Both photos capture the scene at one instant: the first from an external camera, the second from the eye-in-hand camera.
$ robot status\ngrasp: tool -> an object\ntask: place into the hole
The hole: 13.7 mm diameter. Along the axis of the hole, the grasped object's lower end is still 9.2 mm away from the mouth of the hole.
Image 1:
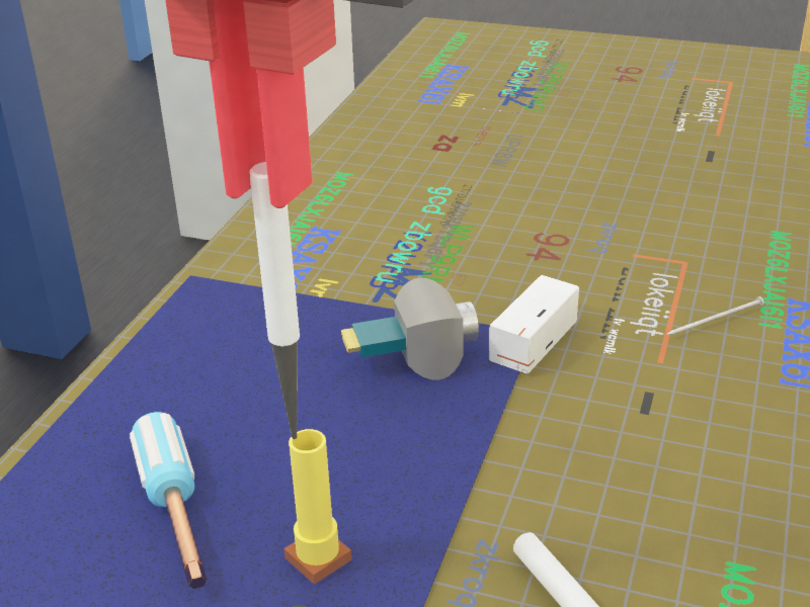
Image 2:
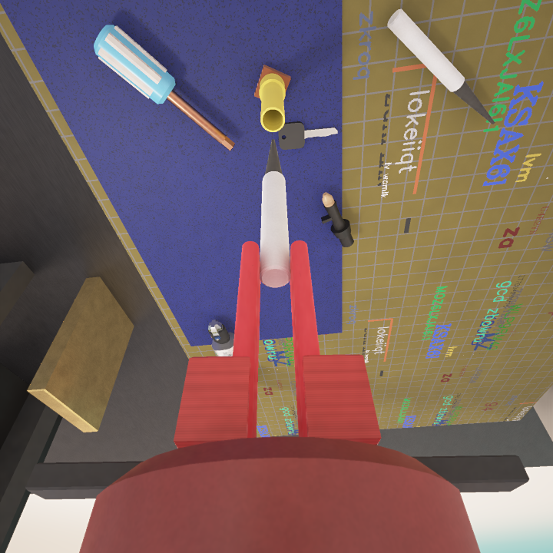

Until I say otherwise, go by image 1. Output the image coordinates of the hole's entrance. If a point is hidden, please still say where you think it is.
(307, 440)
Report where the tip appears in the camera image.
(294, 437)
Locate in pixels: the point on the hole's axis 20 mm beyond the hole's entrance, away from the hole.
(304, 404)
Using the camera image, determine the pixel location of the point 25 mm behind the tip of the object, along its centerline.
(289, 391)
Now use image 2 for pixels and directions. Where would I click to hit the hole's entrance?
(272, 120)
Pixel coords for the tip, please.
(273, 140)
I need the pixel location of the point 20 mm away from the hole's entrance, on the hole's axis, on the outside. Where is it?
(273, 132)
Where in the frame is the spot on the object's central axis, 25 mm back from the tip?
(273, 158)
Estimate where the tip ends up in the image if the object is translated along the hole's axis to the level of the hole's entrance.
(273, 134)
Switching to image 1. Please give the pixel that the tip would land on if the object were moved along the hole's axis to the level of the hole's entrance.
(296, 453)
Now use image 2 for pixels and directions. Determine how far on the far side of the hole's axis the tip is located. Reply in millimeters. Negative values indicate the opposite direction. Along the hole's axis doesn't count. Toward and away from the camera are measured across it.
+9.8
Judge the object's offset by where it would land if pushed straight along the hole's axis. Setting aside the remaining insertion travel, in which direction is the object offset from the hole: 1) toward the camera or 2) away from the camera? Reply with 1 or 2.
2
